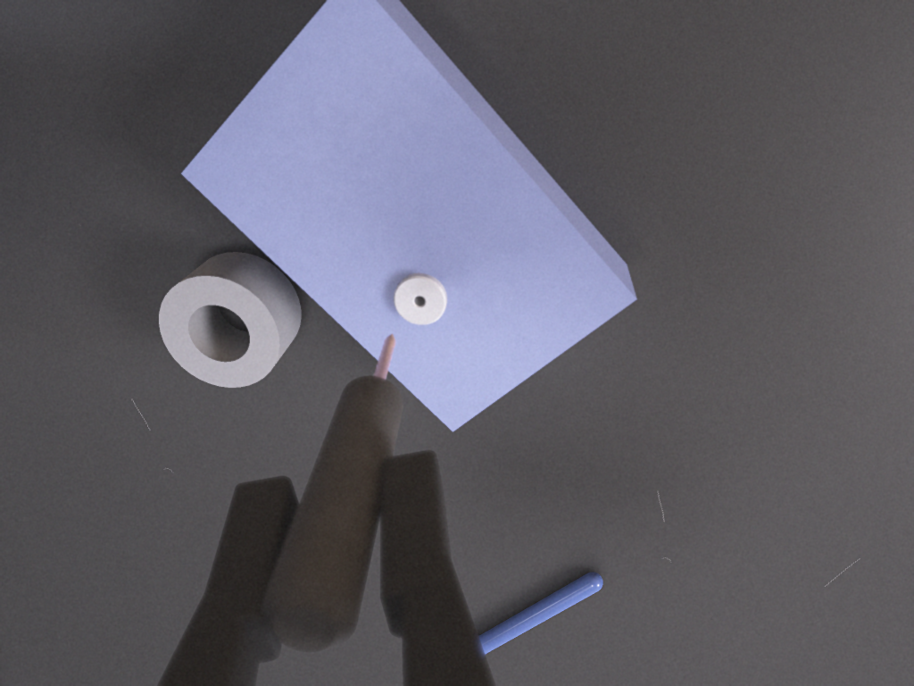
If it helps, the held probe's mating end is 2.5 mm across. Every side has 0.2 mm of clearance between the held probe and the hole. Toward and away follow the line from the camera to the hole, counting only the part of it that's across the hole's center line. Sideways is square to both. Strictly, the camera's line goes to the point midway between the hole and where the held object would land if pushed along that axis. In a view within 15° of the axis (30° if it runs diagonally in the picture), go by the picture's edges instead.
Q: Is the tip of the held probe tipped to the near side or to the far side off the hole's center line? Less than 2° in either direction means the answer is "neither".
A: far side
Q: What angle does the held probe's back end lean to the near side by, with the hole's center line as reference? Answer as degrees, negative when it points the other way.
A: +3.3
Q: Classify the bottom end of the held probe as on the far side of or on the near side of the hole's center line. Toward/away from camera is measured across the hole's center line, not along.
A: far side
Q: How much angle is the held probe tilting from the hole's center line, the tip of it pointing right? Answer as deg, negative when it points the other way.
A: -3.4
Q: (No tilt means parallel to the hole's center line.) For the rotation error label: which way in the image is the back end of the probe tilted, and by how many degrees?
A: Right, 3.4°
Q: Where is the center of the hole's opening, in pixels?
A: (419,301)
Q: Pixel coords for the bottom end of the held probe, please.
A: (392,334)
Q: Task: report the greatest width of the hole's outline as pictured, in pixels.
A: 11 px
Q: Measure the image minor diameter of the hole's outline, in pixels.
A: 10 px
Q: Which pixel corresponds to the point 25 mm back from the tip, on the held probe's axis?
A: (375,390)
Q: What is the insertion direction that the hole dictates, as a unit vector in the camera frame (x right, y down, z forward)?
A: [0.12, -0.46, 0.88]
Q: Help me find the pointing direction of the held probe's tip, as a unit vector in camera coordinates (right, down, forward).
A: [0.04, -0.43, 0.90]
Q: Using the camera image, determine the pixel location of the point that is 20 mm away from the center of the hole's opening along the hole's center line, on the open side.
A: (404,338)
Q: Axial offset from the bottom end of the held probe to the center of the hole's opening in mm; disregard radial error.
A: 17.5 mm
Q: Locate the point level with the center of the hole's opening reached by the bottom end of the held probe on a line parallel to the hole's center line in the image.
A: (406,302)
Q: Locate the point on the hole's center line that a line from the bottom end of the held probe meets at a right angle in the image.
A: (406,333)
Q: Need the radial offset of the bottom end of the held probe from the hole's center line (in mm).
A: 3.2 mm
